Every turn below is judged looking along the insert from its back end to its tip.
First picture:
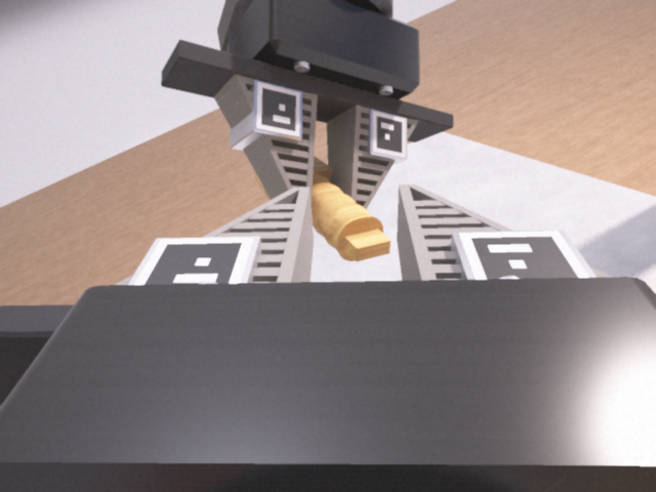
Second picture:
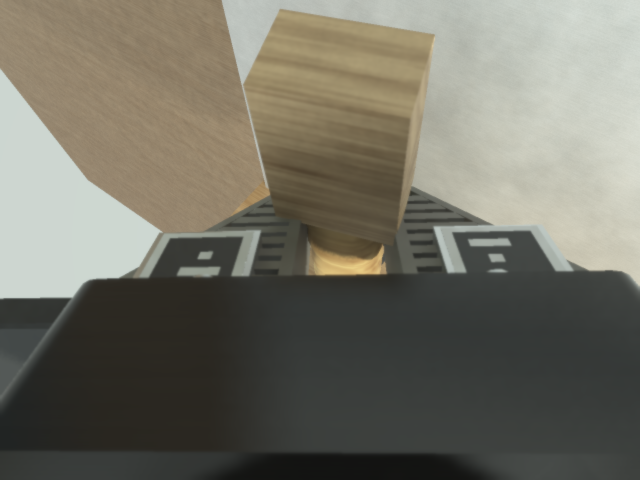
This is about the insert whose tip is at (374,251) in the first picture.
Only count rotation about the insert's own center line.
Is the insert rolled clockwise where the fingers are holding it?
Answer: Yes
